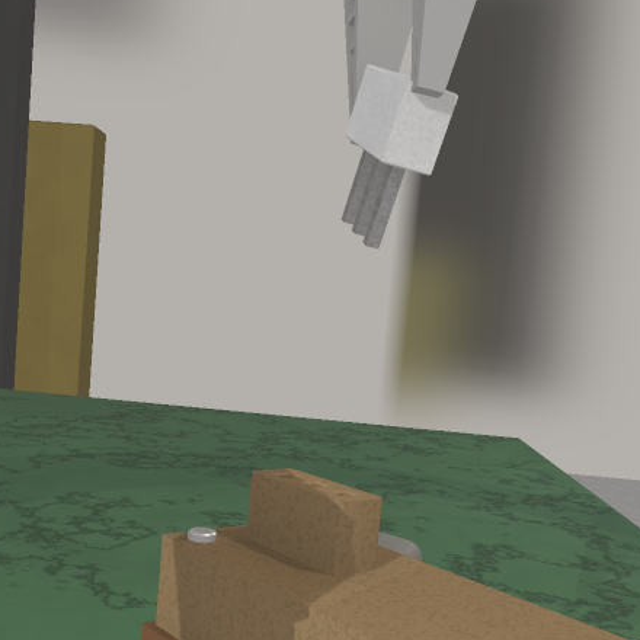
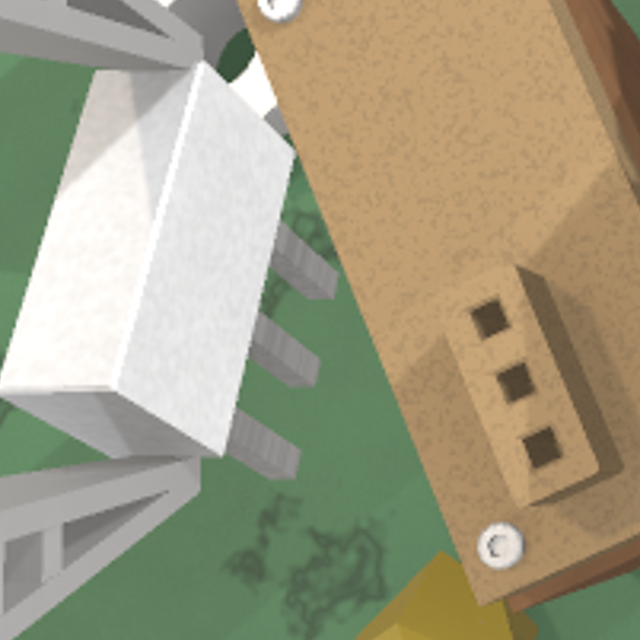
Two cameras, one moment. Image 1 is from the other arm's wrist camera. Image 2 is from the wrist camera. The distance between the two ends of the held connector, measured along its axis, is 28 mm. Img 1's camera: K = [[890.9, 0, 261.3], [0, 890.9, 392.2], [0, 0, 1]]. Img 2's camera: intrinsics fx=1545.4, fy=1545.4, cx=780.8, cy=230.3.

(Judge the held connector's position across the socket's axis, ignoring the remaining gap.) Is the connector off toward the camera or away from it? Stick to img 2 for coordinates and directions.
away
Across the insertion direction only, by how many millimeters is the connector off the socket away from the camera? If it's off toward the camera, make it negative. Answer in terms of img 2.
+4.3 mm
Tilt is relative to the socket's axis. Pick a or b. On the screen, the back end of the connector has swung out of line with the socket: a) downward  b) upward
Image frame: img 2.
b
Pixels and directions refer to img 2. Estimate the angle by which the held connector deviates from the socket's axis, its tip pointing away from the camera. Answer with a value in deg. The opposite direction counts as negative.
-10
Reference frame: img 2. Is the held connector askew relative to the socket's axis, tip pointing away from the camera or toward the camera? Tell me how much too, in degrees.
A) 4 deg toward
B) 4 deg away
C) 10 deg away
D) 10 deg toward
D
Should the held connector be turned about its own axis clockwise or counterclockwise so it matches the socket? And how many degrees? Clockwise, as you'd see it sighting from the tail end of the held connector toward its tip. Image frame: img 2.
Counterclockwise, 25 deg
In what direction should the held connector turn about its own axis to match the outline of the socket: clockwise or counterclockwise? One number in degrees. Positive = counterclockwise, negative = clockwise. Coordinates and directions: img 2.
+25
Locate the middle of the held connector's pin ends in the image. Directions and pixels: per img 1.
(359, 233)
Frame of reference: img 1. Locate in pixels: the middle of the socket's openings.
(314, 483)
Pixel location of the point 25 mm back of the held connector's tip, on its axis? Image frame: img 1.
(403, 97)
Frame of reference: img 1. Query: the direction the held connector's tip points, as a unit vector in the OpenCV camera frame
[-0.27, 0.88, 0.38]
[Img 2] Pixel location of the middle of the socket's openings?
(514, 383)
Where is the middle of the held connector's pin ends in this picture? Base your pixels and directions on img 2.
(305, 373)
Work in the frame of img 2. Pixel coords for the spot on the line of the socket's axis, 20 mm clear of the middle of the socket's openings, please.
(459, 373)
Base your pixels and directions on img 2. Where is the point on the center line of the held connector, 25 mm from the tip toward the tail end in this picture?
(129, 239)
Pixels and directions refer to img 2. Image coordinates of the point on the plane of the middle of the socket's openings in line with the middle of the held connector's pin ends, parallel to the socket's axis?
(474, 395)
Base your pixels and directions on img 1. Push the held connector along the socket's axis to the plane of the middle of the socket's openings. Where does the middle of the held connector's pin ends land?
(335, 482)
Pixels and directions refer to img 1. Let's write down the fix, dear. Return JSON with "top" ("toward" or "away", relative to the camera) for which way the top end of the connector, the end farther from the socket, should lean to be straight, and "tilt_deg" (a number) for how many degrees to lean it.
{"top": "away", "tilt_deg": 16}
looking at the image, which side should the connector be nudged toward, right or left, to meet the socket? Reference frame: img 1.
left
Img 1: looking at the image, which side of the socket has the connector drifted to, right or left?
right
